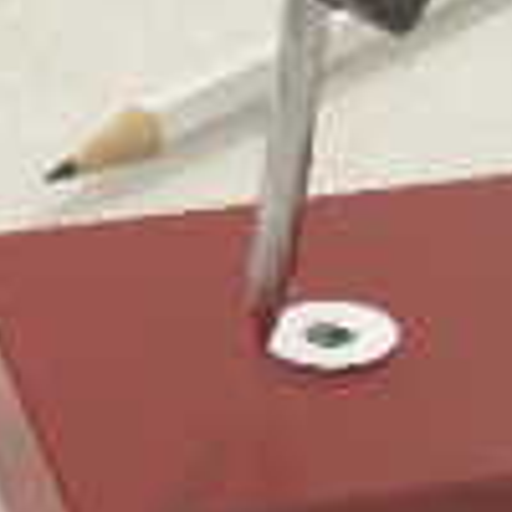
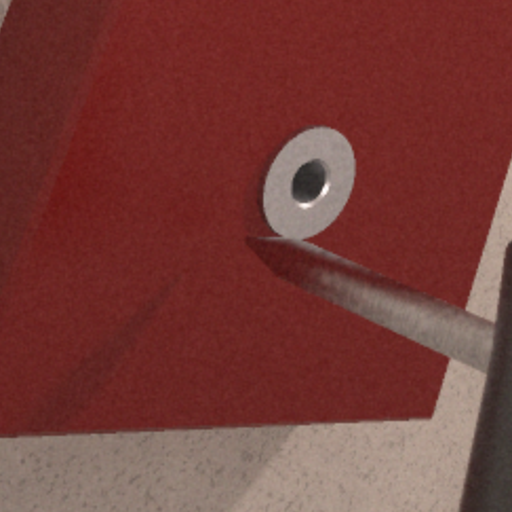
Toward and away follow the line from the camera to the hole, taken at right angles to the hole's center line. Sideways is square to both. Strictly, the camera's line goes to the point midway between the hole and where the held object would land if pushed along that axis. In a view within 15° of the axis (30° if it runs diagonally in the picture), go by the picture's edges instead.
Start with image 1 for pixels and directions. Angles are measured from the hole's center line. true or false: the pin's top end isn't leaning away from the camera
false
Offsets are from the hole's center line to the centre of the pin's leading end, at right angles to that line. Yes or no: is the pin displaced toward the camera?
Yes
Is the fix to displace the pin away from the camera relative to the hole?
Yes
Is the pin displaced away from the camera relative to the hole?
No
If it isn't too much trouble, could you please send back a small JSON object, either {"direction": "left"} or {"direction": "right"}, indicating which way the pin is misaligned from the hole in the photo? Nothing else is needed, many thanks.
{"direction": "left"}
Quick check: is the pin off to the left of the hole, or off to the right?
It's off to the left.
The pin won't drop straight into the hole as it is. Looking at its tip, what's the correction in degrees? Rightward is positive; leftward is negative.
+7°
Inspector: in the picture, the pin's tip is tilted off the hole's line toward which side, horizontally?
Left
